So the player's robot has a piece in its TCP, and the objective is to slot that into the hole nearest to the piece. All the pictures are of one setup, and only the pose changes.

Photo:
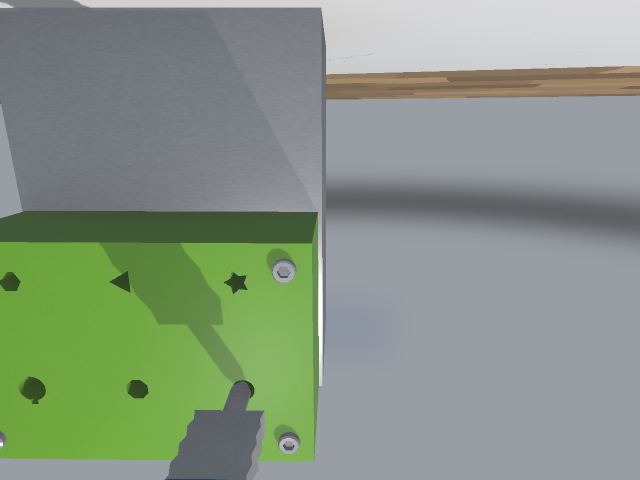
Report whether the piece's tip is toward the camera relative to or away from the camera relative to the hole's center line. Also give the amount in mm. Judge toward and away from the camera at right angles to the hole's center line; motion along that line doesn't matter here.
1.2 mm toward

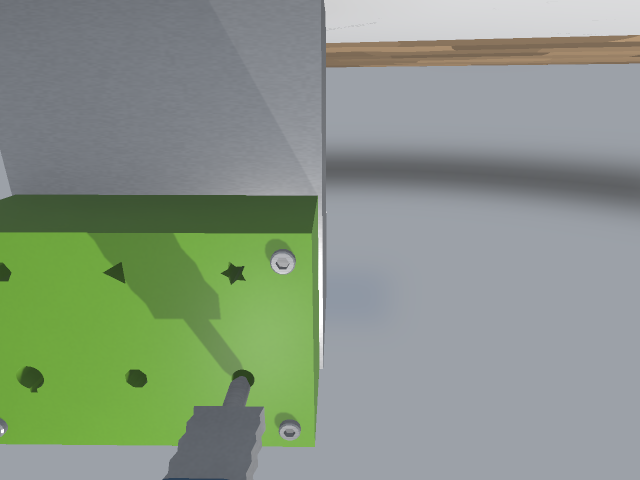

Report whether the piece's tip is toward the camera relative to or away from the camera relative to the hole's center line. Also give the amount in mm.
0.2 mm away
